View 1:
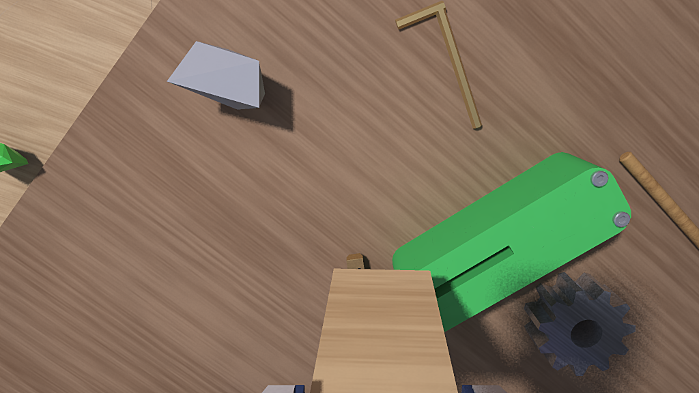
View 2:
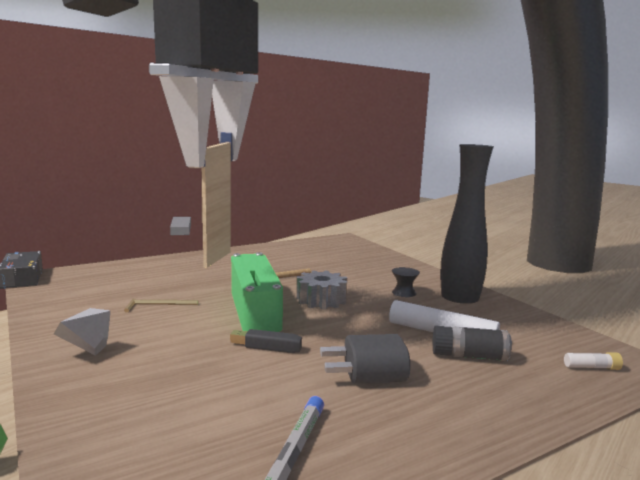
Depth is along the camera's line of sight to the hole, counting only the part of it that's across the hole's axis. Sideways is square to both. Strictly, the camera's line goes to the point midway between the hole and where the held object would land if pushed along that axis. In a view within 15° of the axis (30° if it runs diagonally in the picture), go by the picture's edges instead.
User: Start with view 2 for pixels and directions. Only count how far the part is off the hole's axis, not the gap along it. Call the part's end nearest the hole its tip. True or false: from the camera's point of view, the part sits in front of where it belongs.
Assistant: True
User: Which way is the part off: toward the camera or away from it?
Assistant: Toward the camera, 31.0 mm.
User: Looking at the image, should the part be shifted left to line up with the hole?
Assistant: No
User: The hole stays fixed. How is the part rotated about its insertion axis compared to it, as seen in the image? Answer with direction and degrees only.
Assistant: clockwise 33.4 degrees
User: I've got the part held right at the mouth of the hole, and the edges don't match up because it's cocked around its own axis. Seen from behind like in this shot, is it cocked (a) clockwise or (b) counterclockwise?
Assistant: a
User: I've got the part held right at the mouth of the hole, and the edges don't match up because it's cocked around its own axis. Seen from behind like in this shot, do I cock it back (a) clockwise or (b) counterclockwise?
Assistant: b
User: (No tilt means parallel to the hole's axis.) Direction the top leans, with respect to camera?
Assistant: Toward the camera.
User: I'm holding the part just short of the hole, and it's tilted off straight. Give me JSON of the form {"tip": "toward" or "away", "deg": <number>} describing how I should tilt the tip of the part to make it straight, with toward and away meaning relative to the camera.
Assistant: {"tip": "toward", "deg": 3.8}
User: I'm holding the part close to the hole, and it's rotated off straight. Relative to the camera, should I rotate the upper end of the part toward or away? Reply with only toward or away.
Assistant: away
